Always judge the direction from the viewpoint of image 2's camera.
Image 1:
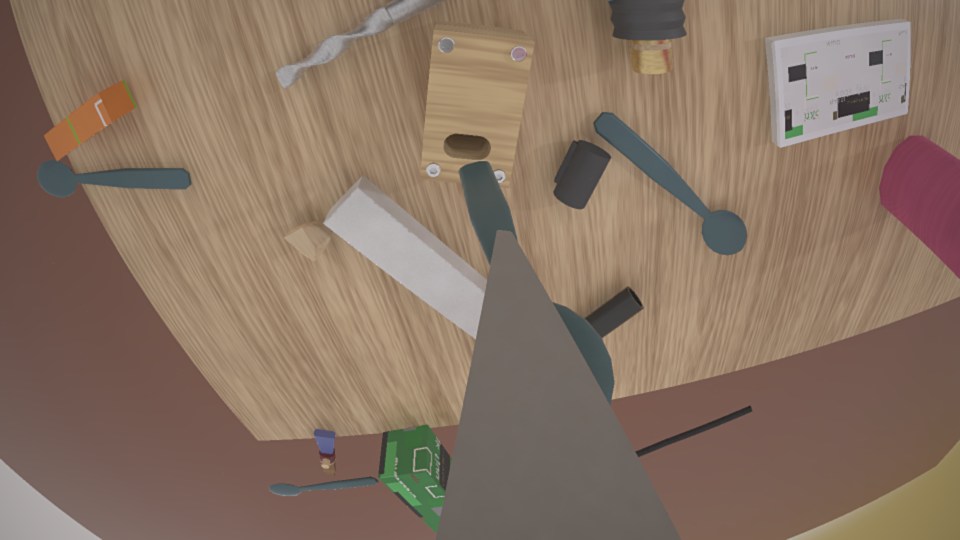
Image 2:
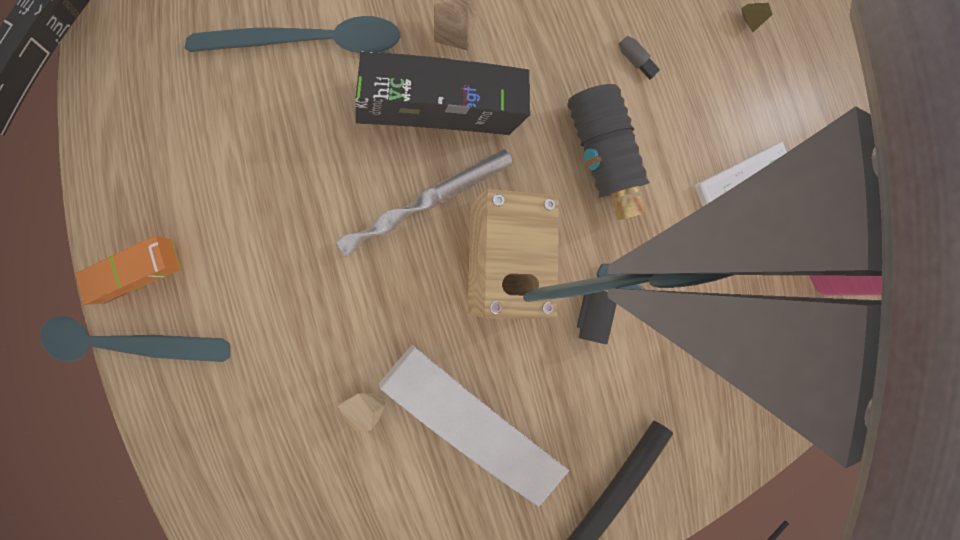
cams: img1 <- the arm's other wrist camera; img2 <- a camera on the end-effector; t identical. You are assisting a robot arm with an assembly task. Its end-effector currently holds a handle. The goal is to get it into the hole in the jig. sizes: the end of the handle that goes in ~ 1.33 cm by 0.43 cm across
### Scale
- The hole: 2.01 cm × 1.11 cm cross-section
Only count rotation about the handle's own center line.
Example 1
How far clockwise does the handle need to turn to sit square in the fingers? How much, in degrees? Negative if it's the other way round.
20
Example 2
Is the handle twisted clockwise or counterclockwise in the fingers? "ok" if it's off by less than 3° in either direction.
Counterclockwise
